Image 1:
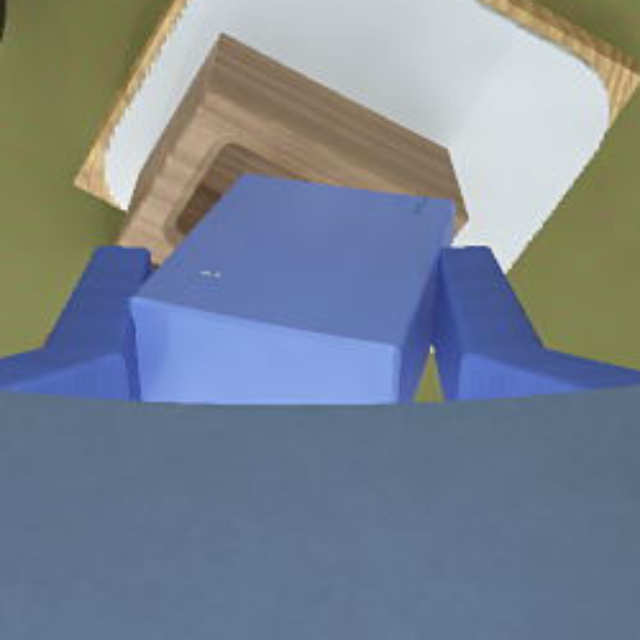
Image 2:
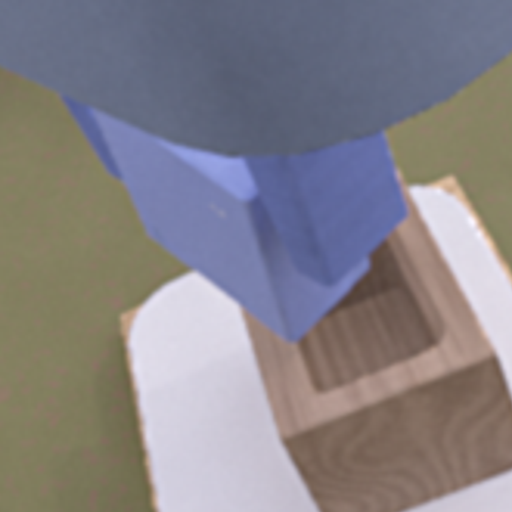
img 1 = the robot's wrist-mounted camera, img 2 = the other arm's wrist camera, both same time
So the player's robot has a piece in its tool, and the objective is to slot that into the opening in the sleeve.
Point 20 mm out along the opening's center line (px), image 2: (292, 175)
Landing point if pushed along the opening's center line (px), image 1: (341, 200)
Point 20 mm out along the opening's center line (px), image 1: (289, 326)
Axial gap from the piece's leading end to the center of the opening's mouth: 9 mm

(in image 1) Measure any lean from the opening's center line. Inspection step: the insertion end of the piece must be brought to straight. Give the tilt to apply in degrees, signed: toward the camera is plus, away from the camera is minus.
3.8°

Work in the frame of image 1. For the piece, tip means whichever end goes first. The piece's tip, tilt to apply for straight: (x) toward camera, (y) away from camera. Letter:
x
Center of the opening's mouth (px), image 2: (342, 288)
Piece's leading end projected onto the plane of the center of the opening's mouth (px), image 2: (279, 298)

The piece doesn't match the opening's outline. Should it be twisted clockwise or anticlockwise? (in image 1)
clockwise

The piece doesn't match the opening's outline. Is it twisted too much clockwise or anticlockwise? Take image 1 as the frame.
anticlockwise
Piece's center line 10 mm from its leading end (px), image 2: (241, 205)
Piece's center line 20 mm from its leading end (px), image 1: (294, 324)

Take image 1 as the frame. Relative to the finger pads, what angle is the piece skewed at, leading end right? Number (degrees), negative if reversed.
17.7

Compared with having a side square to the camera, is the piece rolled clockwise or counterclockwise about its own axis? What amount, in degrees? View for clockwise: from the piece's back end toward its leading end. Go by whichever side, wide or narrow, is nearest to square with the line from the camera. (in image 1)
23.6° counterclockwise

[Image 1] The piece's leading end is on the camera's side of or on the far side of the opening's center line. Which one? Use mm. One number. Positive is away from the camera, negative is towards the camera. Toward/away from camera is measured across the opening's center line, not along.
-5

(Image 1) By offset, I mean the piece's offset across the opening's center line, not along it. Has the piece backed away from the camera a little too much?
No

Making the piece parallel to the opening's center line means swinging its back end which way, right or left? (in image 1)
Right

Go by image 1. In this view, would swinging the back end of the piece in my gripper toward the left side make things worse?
Yes
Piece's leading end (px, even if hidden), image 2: (255, 249)

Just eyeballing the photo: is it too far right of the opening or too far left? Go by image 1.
It's too far right.
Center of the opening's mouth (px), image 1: (291, 236)
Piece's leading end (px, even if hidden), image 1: (344, 237)
